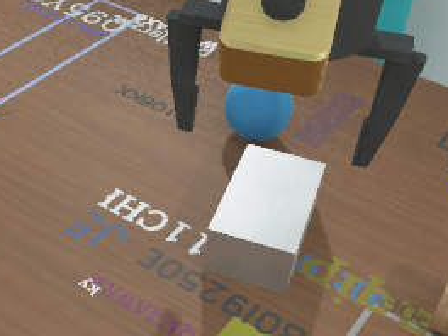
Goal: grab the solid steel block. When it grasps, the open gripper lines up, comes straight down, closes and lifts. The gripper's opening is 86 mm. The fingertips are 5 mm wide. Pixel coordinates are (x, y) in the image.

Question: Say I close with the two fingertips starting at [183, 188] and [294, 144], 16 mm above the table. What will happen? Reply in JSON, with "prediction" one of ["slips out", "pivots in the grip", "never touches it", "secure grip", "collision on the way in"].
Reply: {"prediction": "slips out"}
